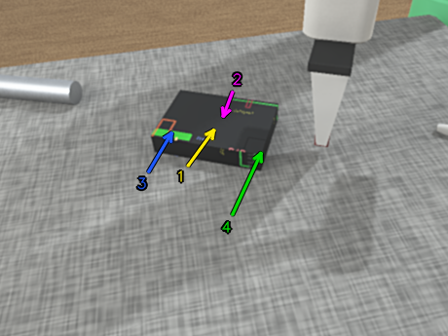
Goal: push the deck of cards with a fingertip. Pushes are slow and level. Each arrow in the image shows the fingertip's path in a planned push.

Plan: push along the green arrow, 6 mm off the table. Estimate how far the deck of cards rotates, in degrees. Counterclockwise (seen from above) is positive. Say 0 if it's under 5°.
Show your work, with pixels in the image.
The push goes from [232, 214] to [261, 153].
In the image, it goes mostly up.
The center of mass is at [217, 127].
The push's line passes right of the center of mass.
Pushing up, right of the center of mass, turns it counterclockwise.
Answer: 19
